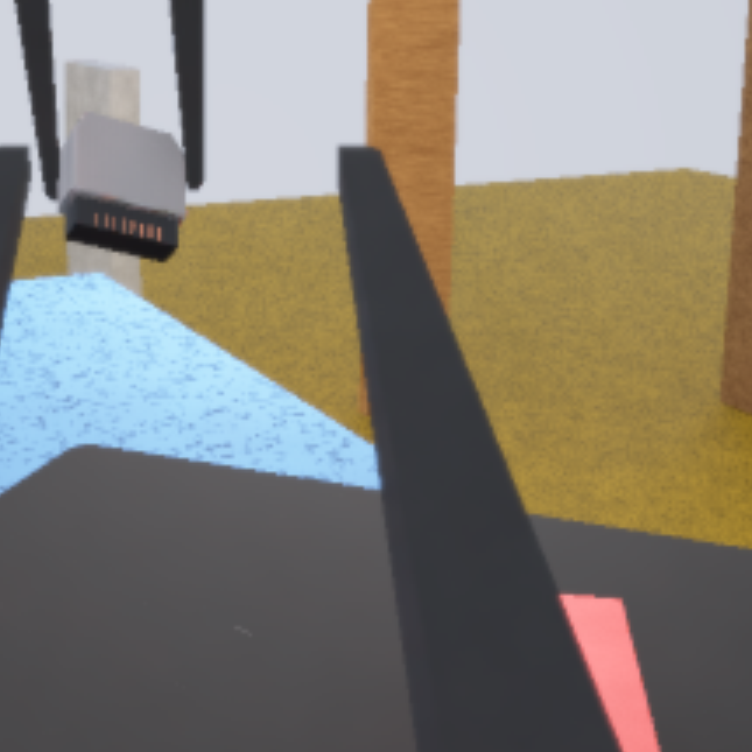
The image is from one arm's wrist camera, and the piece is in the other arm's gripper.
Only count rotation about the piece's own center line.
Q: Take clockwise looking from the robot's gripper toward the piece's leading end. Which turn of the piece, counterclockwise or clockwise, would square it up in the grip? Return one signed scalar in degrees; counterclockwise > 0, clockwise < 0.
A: -24

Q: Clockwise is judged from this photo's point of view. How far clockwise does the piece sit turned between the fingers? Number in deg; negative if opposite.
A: 24
